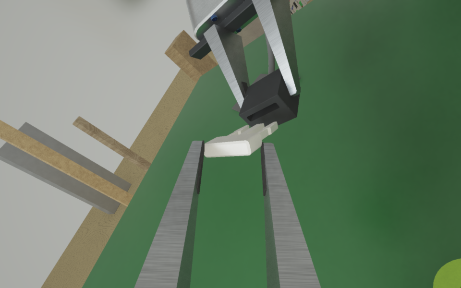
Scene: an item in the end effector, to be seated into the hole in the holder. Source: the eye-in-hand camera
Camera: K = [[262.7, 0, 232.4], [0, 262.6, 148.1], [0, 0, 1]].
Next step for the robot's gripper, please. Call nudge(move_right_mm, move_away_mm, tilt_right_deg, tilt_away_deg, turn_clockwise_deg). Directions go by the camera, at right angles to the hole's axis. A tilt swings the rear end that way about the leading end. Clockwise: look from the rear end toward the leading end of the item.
nudge(-1.4, 1.5, 20, 23, -17)

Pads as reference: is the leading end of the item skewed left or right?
Right

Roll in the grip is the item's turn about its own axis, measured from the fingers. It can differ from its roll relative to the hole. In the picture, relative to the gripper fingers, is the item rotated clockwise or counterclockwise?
It's rotated counterclockwise.

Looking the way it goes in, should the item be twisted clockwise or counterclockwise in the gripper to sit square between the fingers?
It should be twisted clockwise in the gripper.
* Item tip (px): (261, 126)
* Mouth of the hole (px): (262, 112)
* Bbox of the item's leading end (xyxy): [245, 121, 278, 131]
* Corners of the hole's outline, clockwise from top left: (246, 117), (275, 102), (280, 107), (250, 121)
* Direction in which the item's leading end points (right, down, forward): [0.51, -0.33, 0.80]
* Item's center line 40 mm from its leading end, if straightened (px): (248, 180)
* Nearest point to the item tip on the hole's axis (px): (258, 128)
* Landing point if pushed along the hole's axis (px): (265, 111)
